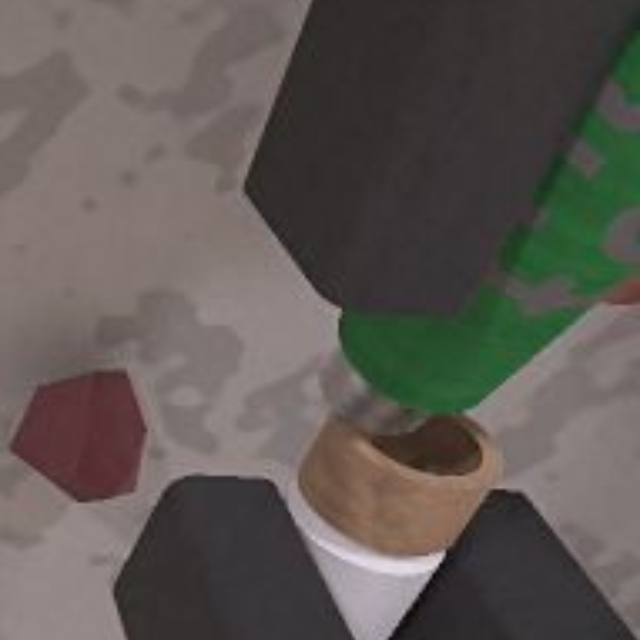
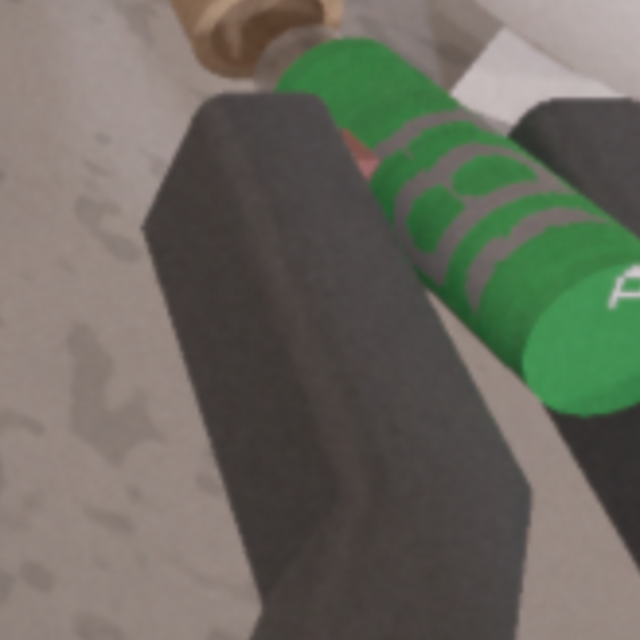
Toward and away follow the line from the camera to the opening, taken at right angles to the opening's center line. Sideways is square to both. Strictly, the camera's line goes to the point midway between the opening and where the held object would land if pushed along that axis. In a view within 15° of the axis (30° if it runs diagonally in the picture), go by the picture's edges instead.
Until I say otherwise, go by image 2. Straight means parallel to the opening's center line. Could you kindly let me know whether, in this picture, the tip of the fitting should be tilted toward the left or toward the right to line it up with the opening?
The tip should be tilted toward the right.

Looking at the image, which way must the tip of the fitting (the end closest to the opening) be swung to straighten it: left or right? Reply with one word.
right

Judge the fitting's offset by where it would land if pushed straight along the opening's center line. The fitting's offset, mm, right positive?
1 mm

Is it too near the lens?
No

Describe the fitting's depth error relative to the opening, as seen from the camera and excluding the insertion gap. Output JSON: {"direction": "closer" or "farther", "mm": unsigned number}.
{"direction": "farther", "mm": 4}

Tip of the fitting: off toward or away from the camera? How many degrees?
Away, 14°
